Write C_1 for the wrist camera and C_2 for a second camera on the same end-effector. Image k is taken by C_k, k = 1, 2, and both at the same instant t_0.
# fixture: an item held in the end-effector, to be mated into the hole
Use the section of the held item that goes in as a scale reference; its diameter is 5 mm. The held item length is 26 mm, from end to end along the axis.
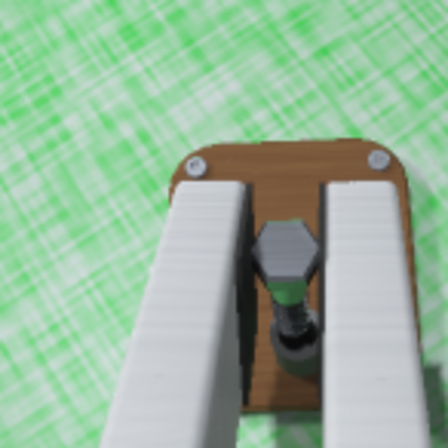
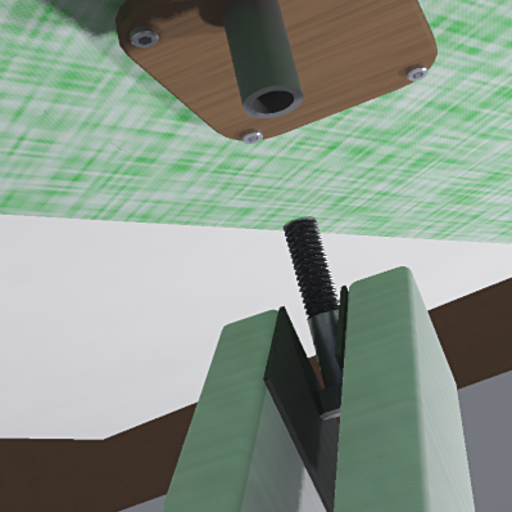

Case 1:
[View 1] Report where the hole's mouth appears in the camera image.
[297, 332]
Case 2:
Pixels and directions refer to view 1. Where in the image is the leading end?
[292, 320]
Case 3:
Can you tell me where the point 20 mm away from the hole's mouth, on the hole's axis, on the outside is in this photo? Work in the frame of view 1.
[293, 304]
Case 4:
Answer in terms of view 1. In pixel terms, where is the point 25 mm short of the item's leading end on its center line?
[285, 252]
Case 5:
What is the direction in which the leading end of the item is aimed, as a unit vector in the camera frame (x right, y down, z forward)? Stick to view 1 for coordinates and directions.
[0.00, 0.55, 0.83]
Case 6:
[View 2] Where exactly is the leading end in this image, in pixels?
[299, 222]
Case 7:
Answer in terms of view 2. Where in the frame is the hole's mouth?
[273, 102]
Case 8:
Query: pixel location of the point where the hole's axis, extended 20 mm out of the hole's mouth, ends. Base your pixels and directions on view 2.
[303, 222]
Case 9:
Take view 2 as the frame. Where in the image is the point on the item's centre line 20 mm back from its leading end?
[337, 364]
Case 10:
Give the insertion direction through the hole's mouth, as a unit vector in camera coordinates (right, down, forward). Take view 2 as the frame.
[-0.26, -0.88, 0.39]
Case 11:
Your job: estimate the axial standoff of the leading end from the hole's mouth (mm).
20.9 mm
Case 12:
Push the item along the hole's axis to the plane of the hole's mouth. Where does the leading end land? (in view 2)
[268, 94]
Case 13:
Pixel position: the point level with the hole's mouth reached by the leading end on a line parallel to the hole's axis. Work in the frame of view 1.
[296, 348]
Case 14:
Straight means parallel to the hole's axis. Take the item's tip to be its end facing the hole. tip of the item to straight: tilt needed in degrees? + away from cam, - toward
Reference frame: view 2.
+6°
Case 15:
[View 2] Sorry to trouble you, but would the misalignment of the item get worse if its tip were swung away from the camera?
No
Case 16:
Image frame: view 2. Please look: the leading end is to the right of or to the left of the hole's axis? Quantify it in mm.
left, 0.5 mm
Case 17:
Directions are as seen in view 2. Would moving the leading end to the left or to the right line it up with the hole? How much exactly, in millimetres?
right, 0.5 mm
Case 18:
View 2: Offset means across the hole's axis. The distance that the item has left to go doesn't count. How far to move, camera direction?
2.5 mm away from the camera.
